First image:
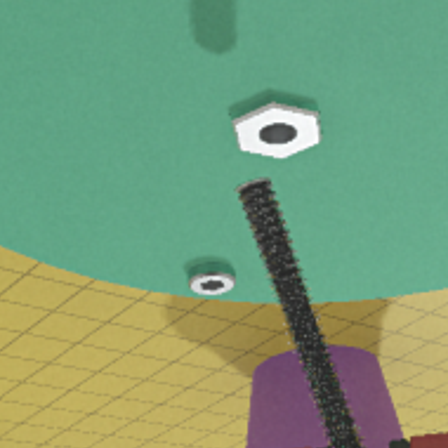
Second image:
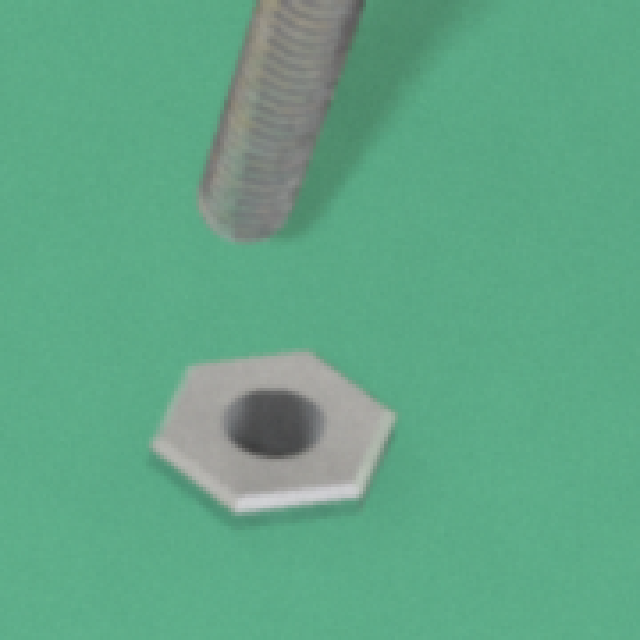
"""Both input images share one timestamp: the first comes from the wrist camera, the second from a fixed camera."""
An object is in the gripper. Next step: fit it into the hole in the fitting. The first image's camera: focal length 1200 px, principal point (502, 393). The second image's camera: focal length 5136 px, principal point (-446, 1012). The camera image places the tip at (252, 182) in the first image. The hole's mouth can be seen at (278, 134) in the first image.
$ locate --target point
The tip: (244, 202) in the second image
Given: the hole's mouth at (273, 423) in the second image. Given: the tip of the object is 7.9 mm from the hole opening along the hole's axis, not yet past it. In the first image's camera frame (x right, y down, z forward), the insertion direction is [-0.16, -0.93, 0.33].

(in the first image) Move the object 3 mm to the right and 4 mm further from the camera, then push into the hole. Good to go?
No. Swing the object's back end 13.3 deg to the left and 21.4 deg nearer to the camera, pivoting on its tip. Then make that move, and guide it straight in.
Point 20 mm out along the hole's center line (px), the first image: (298, 304)
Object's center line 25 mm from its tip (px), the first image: (336, 416)
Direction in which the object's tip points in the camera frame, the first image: [-0.33, -0.94, -0.07]
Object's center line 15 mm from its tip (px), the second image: (300, 32)
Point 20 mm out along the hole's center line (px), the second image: (304, 37)
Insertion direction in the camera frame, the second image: [0.05, 0.66, 0.75]
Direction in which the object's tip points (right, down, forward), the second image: [-0.01, 0.28, 0.96]
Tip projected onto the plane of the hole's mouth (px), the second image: (233, 347)
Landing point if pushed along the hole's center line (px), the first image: (245, 115)
